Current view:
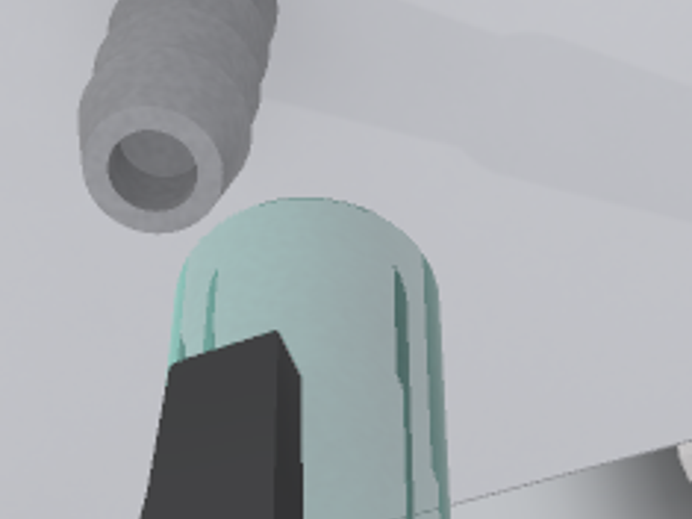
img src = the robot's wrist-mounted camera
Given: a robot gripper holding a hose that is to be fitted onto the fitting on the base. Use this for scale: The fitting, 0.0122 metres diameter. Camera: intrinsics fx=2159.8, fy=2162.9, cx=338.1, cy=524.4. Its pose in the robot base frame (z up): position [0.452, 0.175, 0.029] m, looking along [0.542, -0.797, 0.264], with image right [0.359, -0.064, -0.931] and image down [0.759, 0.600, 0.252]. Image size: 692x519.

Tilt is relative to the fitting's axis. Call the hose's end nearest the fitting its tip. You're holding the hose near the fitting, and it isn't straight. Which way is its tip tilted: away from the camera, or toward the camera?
toward

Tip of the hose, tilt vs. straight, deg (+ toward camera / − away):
4°

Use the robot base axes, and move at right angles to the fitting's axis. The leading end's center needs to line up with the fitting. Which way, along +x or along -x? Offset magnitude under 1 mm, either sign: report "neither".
-x

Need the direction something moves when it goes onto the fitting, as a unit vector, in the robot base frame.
[0.00, -1.00, 0.00]

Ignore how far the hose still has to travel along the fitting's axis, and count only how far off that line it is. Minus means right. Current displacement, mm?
-11.7 mm

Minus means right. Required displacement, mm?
11.7 mm

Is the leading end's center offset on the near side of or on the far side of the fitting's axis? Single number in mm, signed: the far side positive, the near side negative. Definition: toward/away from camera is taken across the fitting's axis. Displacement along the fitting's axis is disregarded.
0.2

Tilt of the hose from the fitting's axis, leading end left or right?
Left

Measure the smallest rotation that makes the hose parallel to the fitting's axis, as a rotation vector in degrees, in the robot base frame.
[1, 0, 6]

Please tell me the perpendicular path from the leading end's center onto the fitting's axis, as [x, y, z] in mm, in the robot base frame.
[-6.6, 0.0, 9.6]
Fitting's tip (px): (152, 171)
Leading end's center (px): (307, 306)
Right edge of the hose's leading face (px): (435, 329)
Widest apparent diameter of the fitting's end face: 143 px
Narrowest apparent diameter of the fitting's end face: 124 px
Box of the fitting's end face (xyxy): [82, 106, 223, 233]
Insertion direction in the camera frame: [0.06, -0.60, 0.80]
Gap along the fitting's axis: 12.4 mm
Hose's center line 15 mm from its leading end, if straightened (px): (287, 442)
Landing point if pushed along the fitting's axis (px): (321, 211)
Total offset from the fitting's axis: 11.7 mm
